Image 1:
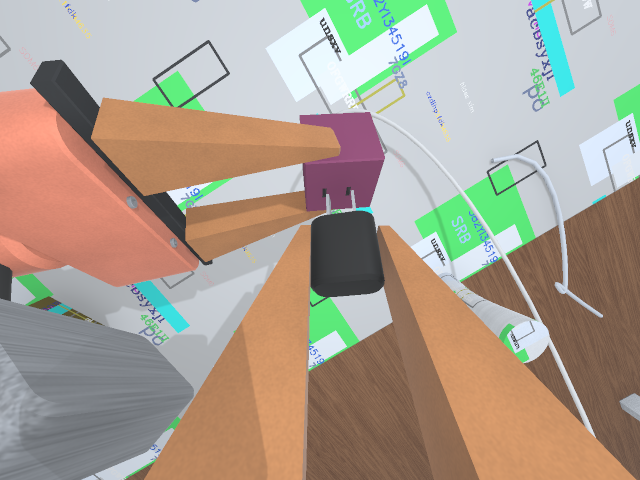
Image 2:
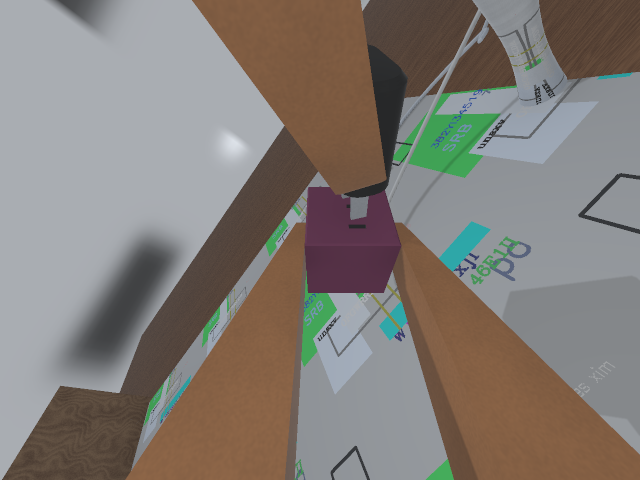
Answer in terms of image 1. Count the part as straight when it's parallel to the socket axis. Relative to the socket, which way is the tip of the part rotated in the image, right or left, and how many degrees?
Right, 4.4 degrees
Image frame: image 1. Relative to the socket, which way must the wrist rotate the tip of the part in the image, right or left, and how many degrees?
Left, 4.4 degrees
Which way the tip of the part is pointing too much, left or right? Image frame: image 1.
It points too much to the right.
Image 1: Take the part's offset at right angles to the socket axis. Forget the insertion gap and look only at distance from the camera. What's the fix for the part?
Move it away from the camera.
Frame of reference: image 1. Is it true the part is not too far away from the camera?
Yes
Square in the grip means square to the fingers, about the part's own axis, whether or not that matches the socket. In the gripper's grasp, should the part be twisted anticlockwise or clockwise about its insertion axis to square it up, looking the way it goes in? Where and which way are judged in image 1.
Clockwise
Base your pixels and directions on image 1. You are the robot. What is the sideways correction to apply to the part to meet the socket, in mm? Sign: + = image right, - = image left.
-2 mm
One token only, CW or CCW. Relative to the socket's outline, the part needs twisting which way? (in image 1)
CW
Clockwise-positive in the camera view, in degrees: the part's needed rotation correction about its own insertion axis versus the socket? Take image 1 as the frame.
12.5°
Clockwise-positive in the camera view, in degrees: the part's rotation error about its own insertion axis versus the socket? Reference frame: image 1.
-12.5°
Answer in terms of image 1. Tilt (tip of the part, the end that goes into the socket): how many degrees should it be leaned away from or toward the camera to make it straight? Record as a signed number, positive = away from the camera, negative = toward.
-5.4°
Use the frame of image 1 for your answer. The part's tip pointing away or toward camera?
away
